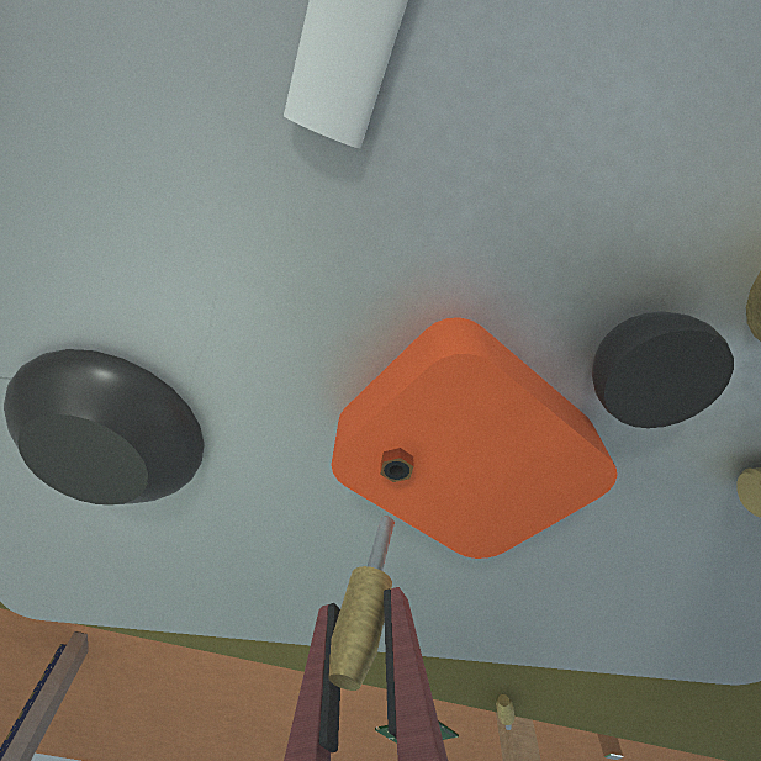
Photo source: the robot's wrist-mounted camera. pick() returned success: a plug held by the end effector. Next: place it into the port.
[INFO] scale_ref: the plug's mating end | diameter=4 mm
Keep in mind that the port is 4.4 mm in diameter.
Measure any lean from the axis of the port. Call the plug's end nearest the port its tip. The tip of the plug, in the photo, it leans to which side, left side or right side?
right

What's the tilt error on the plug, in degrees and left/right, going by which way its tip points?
11° right

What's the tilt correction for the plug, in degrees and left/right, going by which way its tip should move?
11° left

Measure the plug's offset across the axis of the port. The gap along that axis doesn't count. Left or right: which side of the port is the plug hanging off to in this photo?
left
